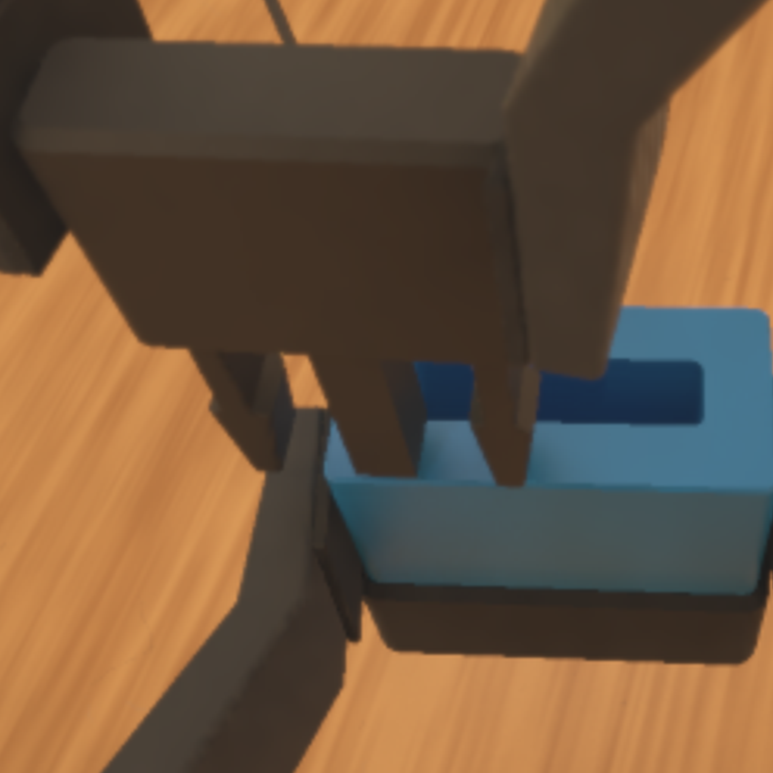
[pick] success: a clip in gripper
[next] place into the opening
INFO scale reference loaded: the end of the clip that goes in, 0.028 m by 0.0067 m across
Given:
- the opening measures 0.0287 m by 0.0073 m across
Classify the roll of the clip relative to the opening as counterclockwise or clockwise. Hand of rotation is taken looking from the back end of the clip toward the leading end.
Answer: clockwise

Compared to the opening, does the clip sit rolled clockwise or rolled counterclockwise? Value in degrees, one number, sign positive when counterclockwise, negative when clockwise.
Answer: -2

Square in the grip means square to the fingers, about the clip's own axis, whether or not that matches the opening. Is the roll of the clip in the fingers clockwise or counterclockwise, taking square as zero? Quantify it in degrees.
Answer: counterclockwise, 9 degrees

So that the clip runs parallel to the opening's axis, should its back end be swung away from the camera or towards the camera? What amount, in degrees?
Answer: away, 1 degree

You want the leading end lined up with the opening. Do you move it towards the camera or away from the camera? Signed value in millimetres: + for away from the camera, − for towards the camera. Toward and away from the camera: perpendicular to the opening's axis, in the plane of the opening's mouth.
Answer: 3.2

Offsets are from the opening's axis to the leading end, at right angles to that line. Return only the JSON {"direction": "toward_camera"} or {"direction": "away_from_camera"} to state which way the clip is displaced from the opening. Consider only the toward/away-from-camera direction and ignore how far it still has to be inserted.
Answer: {"direction": "toward_camera"}

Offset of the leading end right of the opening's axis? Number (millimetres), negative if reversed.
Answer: -15.8

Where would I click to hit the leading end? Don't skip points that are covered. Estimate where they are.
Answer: (393, 446)

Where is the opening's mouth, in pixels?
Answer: (553, 389)

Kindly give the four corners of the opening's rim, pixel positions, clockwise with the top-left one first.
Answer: (410, 355), (703, 360), (705, 426), (400, 419)

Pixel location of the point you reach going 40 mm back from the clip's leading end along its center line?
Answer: (295, 158)

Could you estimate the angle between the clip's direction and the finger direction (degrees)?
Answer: 2 degrees

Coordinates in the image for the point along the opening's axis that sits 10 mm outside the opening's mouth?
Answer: (548, 330)

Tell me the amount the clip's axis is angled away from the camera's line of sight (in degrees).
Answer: 29 degrees

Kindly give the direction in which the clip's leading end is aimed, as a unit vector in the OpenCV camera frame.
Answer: [0.05, 0.57, 0.82]

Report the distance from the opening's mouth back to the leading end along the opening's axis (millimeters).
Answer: 1.0 mm

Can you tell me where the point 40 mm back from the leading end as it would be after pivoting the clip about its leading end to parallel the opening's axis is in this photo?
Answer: (297, 146)

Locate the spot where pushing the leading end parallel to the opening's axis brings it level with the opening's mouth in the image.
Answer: (395, 452)

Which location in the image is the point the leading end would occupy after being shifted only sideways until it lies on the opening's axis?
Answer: (553, 384)
